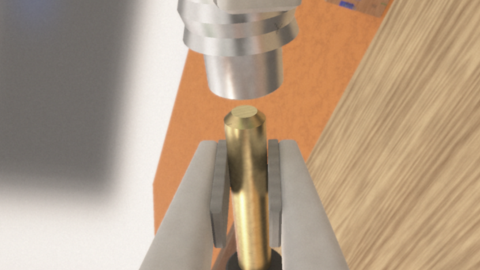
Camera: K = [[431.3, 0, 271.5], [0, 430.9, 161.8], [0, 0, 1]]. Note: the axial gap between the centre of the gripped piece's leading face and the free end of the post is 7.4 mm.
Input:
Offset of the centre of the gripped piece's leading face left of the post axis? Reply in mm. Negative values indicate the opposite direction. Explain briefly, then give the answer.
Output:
Leading end at (246, 82), post at (244, 111)
Gap along the axis ≈ 7.4 mm
Pushed straight on, it lands at (248, 120)
Its miss has a component of 3.6 px right
Scale that way ≈ 5.56 px/mm
Offset = 3.6 / 5.56 = 0.6 mm
Answer: -0.6
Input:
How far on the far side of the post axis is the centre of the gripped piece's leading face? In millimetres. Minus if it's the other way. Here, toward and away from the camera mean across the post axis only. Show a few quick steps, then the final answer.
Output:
Leading end at (246, 82), post at (244, 111)
Gap along the axis ≈ 7.4 mm
Pushed straight on, it lands at (248, 120)
Its miss has a component of 9.6 px closer to the camera
Scale that way ≈ 2.71 px/mm
Offset = 9.6 / 2.71 = 3.5 mm
Answer: -3.5
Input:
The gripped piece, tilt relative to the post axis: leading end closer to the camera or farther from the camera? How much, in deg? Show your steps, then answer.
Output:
Leading end at (246, 82)
10 mm back along its center line: (240, 23)
If it were straight, that would be at (242, 22)
The difference has a component of 0.7 px closer to the camera
At about 2.04 px/mm, that's 0.7 / 2.04 = 0.3 mm
Its tail end leans asin(0.3 / 10) = 2° that way, so its leading end points farther from the camera
Answer: Farther, 2°
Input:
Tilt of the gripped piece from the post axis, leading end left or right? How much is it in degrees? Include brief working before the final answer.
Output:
Leading end at (246, 82)
10 mm back along its center line: (240, 23)
If it were straight, that would be at (242, 22)
The difference has a component of 2.3 px left
At about 6.54 px/mm, that's 2.3 / 6.54 = 0.4 mm
Its tail end leans asin(0.4 / 10) = 2° that way, so its leading end points right
Answer: Right, 2°
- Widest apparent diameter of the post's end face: 26 px
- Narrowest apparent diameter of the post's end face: 12 px
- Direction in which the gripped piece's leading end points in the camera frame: [0.06, 0.79, 0.61]
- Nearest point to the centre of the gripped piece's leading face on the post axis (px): (241, 73)
